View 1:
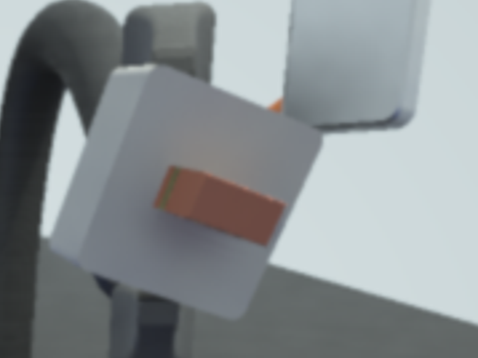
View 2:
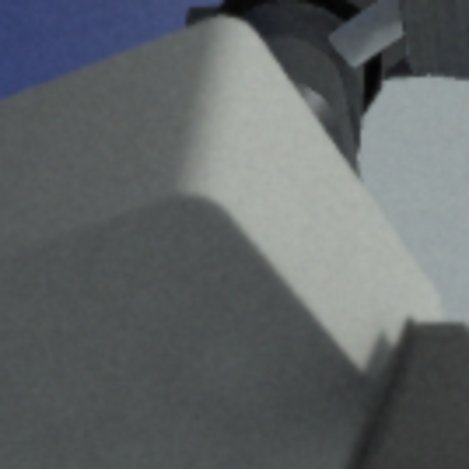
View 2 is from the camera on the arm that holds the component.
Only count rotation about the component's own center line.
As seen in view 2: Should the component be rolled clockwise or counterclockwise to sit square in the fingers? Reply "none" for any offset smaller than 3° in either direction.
Clockwise
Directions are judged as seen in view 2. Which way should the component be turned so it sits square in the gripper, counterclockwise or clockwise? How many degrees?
Clockwise, 19°
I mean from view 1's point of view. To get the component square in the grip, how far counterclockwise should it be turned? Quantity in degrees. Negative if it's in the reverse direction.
+19
